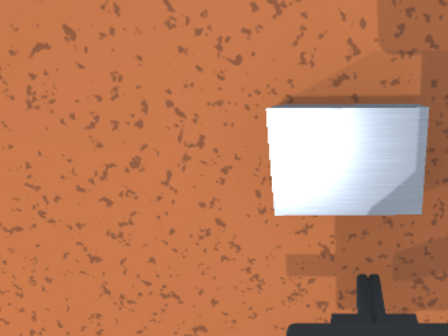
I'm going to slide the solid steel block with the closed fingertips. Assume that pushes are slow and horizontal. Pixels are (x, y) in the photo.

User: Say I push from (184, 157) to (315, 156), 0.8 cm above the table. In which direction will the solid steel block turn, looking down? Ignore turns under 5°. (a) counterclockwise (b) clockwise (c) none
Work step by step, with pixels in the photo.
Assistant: In the photo, it goes mostly right.
The center of mass is at (347, 158).
The push's line passes through the center of mass.
Pushing right, through the center of mass, slides it with almost no turn.
Answer: c
